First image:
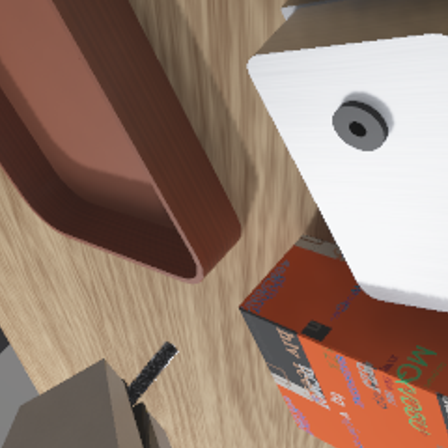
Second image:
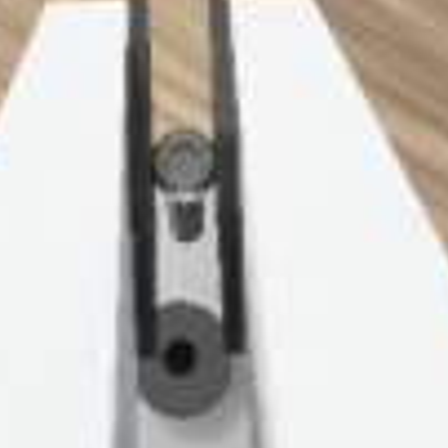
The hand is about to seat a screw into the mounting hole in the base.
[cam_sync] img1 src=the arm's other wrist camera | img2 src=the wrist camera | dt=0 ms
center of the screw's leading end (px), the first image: x=171, y=346
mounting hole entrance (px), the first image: x=357, y=129
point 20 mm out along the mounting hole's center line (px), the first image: x=303, y=195
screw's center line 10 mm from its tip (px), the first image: x=136, y=389
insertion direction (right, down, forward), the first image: [0.63, -0.70, 0.34]
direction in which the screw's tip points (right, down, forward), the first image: [0.63, -0.70, 0.34]
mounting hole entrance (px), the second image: x=180, y=357
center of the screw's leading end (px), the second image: x=186, y=225
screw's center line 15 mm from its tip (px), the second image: x=184, y=177
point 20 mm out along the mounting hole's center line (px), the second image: x=178, y=322
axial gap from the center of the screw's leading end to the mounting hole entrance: 61.2 mm
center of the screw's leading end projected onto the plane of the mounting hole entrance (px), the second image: x=191, y=356
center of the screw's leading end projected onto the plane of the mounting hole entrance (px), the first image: x=354, y=124

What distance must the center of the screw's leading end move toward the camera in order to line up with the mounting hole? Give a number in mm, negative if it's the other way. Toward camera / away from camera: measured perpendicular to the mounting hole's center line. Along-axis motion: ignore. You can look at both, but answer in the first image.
-0.6

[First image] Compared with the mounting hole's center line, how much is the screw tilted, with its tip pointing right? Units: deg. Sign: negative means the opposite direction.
0

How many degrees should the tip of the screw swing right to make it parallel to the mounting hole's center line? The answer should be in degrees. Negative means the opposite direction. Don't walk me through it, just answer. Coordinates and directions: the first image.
0

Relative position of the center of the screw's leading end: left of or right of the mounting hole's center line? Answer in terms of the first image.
left
